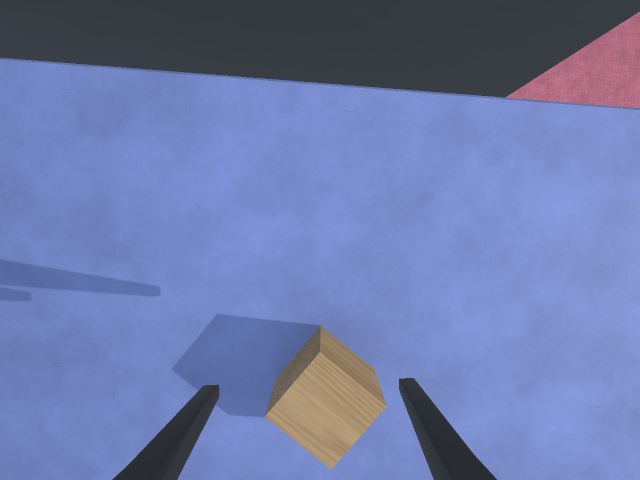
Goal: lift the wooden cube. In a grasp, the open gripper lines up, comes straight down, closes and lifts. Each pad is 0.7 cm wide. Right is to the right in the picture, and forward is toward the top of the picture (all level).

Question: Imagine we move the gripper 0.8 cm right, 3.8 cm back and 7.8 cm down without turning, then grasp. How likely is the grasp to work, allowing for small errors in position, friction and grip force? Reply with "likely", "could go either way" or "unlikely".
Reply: likely

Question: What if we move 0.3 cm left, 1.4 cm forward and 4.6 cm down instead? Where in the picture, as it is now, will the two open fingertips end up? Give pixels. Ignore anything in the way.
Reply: [236, 329] and [378, 324]
